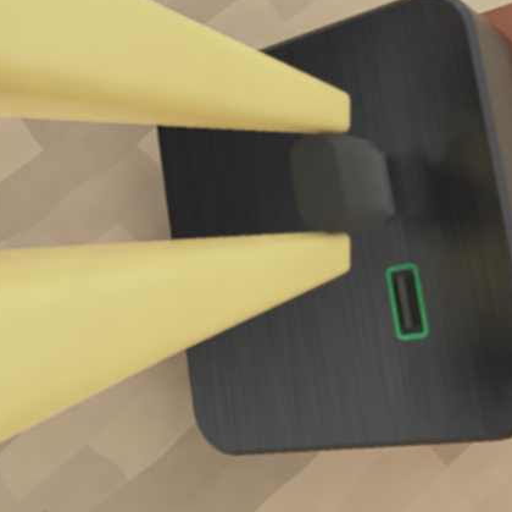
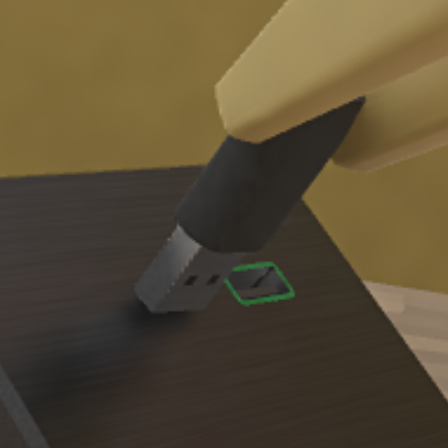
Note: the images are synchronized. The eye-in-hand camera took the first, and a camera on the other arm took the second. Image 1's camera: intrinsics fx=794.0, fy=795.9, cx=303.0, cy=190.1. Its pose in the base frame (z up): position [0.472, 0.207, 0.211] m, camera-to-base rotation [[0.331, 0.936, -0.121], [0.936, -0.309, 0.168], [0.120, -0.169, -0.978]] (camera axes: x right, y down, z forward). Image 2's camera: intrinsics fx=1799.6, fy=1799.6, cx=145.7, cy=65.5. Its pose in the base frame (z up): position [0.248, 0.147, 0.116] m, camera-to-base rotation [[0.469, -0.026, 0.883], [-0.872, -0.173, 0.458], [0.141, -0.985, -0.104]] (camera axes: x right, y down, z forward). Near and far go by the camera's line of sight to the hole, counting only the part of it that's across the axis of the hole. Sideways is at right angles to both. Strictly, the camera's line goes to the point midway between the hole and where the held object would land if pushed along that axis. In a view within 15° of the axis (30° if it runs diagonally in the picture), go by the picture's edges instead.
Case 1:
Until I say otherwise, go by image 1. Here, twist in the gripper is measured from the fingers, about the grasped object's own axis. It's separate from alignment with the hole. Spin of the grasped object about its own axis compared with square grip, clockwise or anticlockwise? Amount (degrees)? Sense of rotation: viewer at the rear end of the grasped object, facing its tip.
11.2° anticlockwise
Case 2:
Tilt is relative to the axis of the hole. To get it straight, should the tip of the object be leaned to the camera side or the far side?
Lean it 10.6° to the camera side.
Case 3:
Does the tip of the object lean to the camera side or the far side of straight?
It leans to the far side, by 10.6°.
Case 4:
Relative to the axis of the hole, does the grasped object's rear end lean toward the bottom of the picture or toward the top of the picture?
Down
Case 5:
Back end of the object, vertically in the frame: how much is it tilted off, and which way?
2.8°, down
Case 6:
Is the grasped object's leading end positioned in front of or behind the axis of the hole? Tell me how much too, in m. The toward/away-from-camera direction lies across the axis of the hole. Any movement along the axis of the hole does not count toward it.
0.0049 m behind
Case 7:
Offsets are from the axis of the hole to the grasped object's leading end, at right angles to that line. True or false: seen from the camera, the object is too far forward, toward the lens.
False
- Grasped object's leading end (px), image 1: (379, 185)
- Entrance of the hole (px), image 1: (407, 301)
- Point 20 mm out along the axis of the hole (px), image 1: (360, 309)
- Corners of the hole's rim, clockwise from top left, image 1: (389, 271), (413, 267), (424, 332), (400, 336)
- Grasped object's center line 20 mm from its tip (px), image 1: (349, 183)
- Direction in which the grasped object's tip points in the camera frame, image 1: [0.34, 0.01, 0.94]
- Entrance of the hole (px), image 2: (257, 283)
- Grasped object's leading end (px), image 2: (168, 300)
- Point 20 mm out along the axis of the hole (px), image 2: (347, 194)
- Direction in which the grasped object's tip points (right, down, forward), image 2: [-0.53, 0.78, 0.32]
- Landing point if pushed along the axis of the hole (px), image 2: (163, 305)
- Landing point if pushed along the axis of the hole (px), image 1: (381, 185)
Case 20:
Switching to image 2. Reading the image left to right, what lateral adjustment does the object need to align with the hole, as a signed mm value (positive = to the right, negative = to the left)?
+7.0 mm
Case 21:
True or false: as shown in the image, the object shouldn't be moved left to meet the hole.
True
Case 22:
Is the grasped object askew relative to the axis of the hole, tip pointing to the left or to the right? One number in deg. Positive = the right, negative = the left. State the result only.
7.7
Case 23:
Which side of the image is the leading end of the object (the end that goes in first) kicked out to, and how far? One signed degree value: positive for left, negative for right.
-7.7°
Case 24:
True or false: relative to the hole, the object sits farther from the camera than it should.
False
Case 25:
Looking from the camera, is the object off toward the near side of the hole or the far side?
Near side
